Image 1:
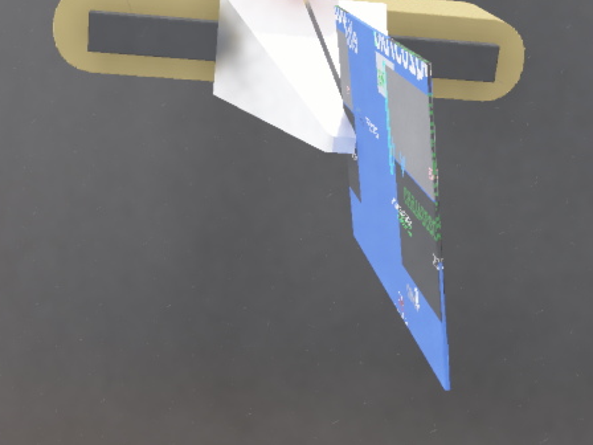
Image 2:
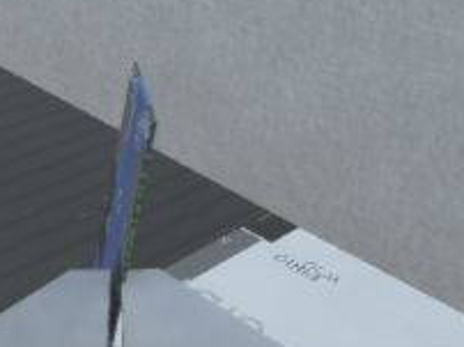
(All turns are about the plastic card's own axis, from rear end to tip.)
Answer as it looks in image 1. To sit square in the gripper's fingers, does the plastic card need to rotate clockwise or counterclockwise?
clockwise

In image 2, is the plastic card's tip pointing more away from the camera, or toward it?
away

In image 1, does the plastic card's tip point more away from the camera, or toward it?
toward

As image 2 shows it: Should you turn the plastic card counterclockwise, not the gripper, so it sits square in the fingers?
yes

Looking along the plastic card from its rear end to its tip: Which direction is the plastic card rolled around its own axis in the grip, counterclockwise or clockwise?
clockwise
